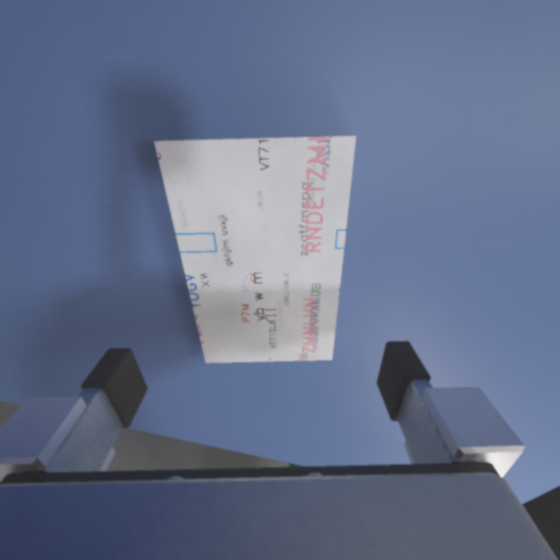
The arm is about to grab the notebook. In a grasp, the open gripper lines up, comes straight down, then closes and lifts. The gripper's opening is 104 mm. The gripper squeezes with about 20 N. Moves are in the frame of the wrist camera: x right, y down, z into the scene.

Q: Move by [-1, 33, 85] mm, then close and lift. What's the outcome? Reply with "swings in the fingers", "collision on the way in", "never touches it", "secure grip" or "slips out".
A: never touches it
